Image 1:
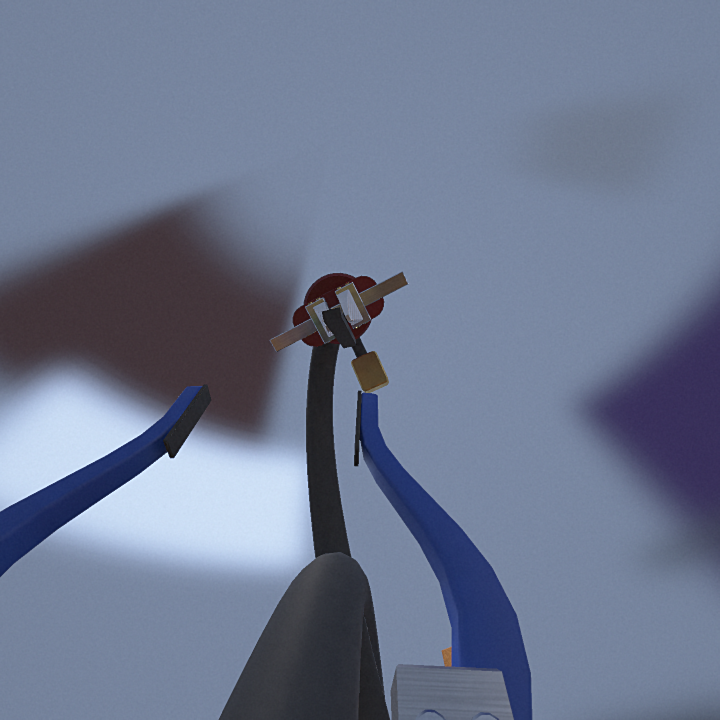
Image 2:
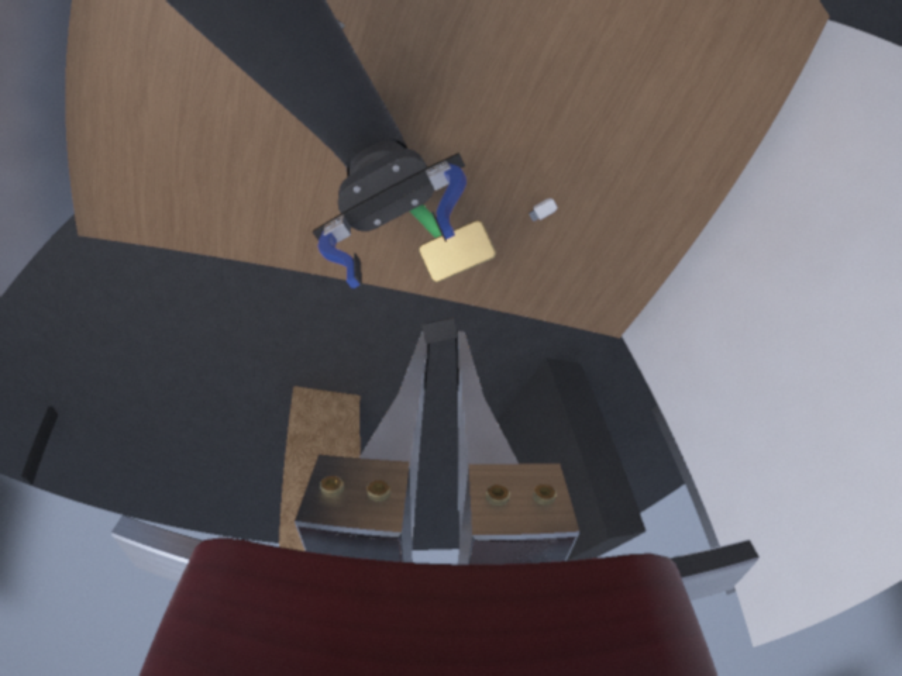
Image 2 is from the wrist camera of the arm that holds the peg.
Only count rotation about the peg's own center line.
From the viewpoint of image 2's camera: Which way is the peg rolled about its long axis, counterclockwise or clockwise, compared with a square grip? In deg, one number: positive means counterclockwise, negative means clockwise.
+14
